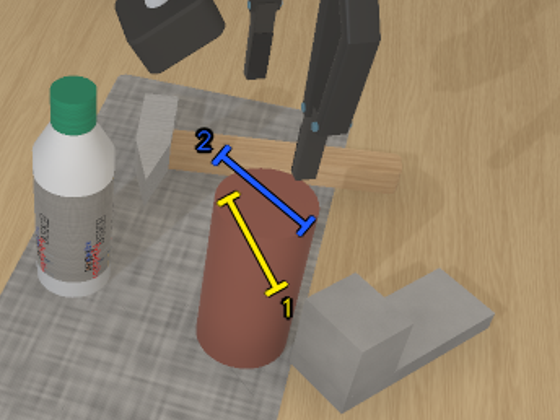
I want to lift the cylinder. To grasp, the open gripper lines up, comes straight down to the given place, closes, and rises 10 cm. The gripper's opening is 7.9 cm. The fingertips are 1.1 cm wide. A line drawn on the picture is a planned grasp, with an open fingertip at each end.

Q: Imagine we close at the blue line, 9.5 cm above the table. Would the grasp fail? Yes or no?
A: Yes
